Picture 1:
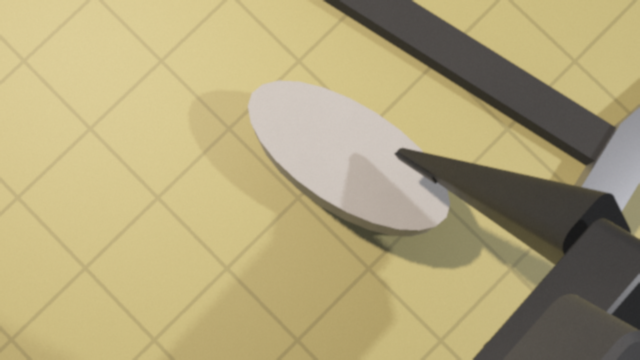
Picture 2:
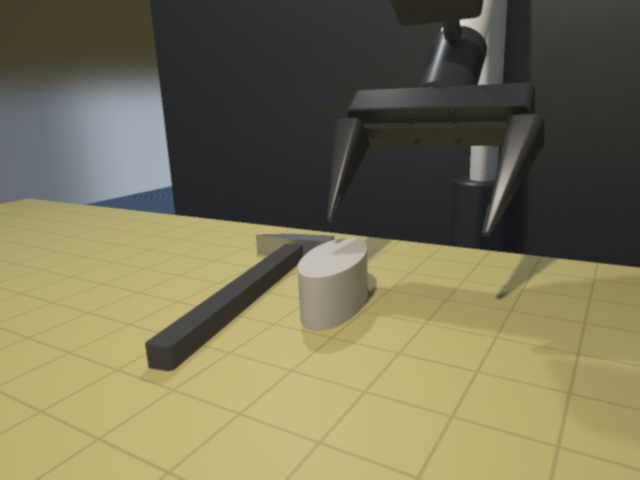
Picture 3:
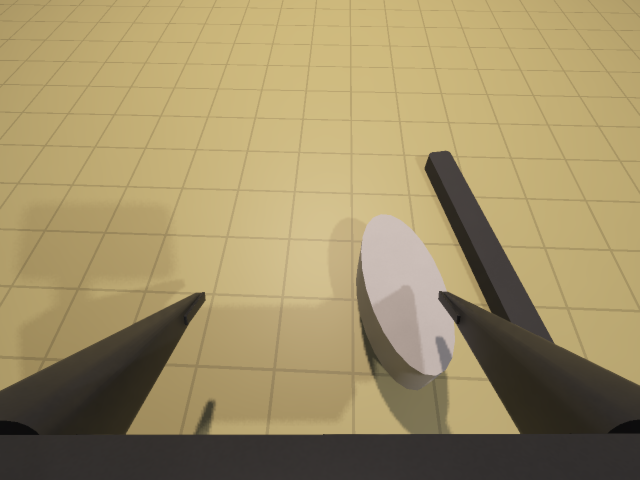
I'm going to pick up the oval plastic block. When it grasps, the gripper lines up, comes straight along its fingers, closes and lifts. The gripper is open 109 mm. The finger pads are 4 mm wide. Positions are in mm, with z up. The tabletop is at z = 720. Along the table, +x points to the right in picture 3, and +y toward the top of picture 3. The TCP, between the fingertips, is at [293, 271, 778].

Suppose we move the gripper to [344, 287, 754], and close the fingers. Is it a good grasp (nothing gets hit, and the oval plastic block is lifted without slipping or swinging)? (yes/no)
yes
